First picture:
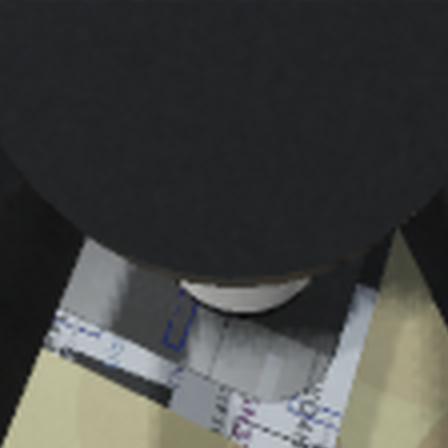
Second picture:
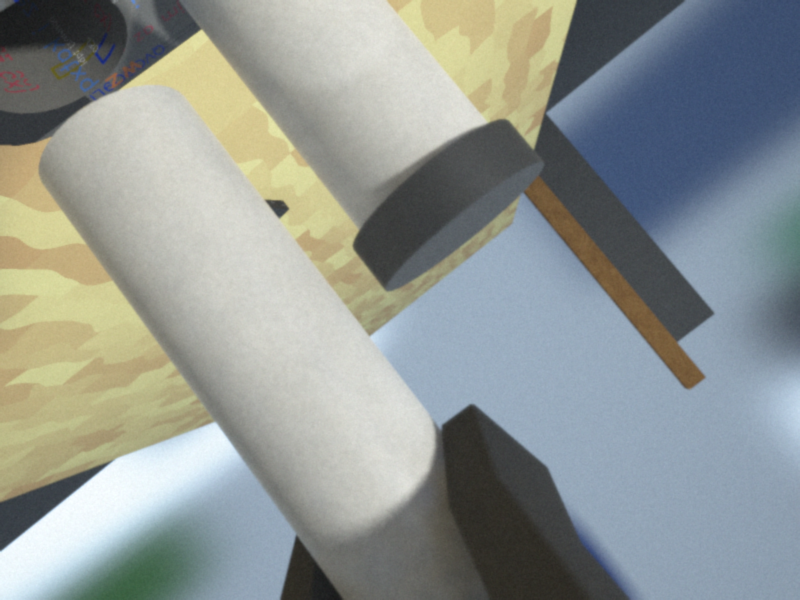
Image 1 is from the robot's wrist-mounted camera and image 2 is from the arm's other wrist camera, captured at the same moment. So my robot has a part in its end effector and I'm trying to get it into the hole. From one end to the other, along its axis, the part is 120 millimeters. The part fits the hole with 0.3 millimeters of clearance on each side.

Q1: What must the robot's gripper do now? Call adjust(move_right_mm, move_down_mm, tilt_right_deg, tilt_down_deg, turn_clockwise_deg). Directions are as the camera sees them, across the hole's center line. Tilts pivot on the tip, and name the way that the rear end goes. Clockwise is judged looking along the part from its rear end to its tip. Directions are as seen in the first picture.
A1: adjust(0.0, 0.0, 0, 0, 0)

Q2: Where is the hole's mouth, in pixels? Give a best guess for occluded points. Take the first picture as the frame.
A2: (242, 222)

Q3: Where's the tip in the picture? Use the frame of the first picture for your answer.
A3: (242, 208)

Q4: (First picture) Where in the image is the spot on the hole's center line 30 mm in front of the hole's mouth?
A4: (242, 199)

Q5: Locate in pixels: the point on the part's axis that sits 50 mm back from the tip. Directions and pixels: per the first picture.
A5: (240, 155)

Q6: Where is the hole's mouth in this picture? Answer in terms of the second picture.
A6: (52, 55)

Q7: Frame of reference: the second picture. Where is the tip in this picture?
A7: (115, 139)

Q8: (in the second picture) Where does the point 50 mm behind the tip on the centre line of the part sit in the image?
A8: (295, 380)

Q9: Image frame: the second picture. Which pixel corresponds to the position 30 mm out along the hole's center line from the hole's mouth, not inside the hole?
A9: (154, 191)

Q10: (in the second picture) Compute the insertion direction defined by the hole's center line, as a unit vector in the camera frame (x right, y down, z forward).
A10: [-0.61, -0.78, 0.11]

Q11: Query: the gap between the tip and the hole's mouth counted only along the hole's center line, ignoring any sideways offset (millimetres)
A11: 19 mm

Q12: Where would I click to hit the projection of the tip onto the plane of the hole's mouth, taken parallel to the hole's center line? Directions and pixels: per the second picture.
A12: (52, 55)

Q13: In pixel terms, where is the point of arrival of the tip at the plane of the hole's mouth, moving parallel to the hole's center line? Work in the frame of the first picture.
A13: (242, 222)

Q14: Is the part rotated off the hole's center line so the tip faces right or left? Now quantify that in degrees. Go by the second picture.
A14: 0°

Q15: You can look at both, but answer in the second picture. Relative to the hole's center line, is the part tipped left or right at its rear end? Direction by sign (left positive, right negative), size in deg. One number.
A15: 0

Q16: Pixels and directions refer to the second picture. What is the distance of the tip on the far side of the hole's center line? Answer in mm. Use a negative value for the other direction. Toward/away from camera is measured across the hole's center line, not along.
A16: 0
